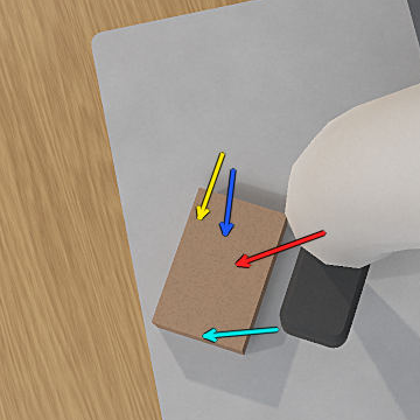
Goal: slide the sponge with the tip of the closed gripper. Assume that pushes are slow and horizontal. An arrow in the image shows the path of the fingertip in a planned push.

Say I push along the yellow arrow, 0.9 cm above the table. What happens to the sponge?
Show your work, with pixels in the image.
The push goes from (222, 154) to (199, 217).
In the image, it goes mostly down.
The center of mass is at (221, 271).
The push's line passes left of the center of mass.
Pushing down, left of the center of mass, turns it counterclockwise.
Answer: It slides, and turns counterclockwise by about 10° (seen from above).
